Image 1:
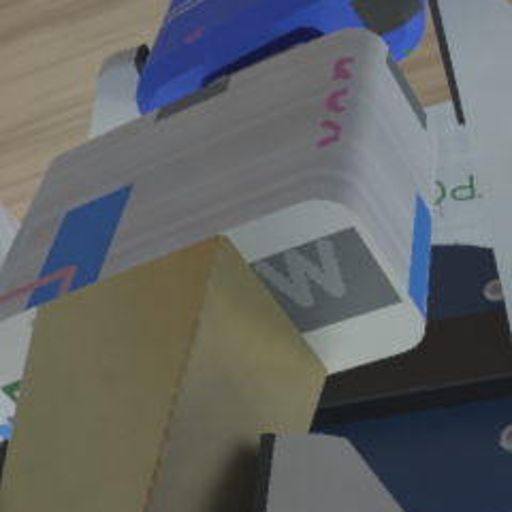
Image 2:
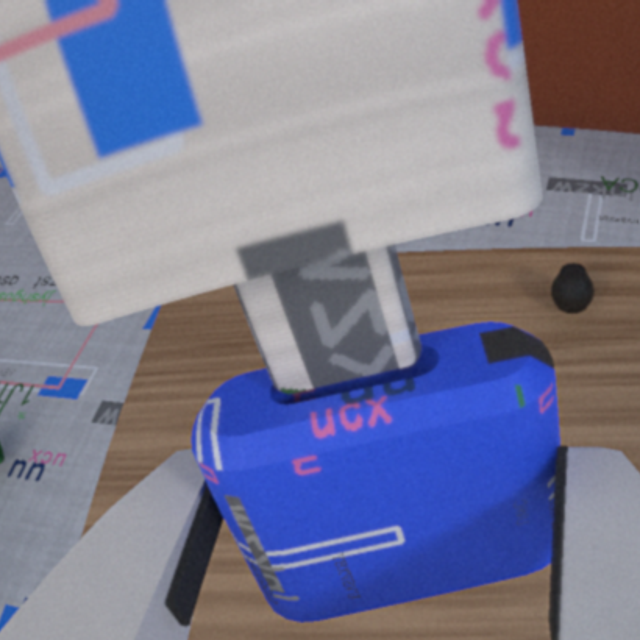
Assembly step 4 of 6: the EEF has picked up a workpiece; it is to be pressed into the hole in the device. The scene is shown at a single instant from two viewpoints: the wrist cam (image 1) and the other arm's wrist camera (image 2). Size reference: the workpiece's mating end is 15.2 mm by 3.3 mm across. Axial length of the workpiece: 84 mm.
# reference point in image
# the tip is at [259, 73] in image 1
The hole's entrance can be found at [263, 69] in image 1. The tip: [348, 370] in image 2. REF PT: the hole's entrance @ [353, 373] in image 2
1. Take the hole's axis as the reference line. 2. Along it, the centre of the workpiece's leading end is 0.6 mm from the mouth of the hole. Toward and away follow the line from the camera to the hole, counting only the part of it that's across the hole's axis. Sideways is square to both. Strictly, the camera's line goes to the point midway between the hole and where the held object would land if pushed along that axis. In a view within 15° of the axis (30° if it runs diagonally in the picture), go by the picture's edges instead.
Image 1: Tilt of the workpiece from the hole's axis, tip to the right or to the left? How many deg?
2.3° right
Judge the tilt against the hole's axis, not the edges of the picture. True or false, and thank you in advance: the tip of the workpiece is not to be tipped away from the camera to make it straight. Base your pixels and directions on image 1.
False
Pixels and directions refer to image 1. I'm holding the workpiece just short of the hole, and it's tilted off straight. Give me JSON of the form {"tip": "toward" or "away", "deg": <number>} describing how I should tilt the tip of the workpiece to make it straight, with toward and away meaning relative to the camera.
{"tip": "away", "deg": 2.4}
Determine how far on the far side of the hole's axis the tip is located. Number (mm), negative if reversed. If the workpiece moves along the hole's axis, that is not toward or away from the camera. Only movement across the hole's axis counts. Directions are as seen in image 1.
0.3
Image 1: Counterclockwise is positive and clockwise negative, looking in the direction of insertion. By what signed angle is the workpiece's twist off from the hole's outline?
-3.1°
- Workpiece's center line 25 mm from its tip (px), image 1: [219, 205]
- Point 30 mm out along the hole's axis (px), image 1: [228, 225]
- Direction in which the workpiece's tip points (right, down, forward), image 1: [0.05, -0.76, 0.65]
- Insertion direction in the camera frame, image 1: [0.00, -0.74, 0.67]
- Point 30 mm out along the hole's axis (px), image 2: [285, 79]
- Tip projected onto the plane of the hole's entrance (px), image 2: [349, 374]
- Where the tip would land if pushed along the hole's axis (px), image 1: [260, 71]
